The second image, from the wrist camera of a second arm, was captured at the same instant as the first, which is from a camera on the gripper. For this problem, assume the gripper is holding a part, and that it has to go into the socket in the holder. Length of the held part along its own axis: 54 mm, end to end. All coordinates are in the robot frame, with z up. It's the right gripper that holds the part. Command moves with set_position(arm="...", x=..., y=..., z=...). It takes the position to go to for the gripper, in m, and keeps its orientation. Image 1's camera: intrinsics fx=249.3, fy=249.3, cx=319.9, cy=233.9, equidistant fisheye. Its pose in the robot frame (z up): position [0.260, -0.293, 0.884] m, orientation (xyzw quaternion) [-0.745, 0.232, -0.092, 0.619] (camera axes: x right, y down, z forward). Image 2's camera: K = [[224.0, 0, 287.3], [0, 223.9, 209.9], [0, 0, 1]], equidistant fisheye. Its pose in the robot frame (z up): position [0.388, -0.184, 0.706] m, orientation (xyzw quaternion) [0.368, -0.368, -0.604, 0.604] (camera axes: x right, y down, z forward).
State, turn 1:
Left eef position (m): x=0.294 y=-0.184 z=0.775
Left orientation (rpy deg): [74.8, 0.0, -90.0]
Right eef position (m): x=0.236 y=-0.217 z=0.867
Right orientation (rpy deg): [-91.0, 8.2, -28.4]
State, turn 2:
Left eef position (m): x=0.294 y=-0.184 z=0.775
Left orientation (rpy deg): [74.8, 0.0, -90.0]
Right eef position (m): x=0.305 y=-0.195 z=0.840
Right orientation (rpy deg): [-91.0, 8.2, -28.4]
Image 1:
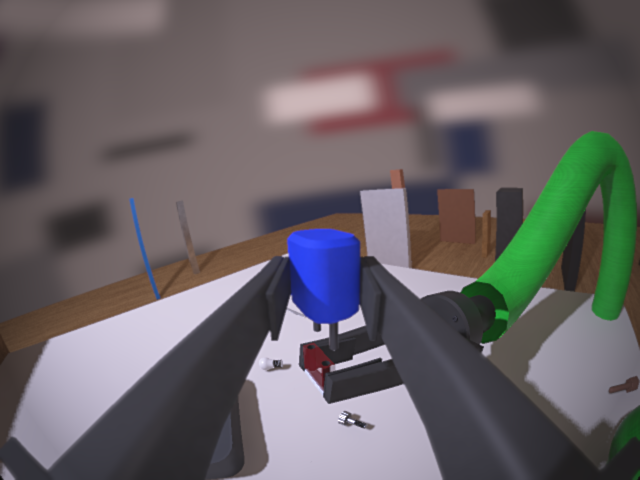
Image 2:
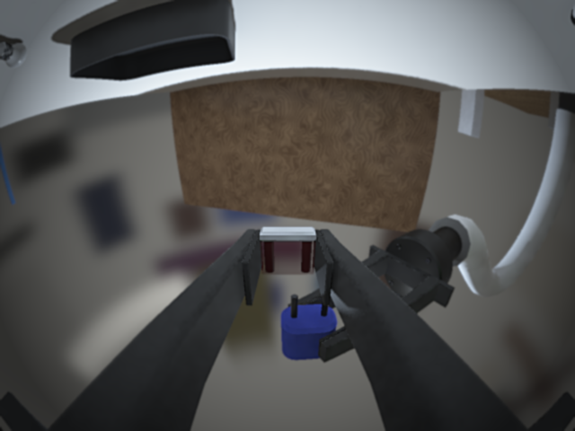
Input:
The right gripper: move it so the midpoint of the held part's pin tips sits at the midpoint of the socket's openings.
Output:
set_position(arm="right", x=0.304, y=-0.182, z=0.820)
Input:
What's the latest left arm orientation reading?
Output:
[74.8, 0.0, -90.0]
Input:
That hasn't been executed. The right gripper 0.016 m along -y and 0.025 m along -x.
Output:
set_position(arm="right", x=0.280, y=-0.211, z=0.840)
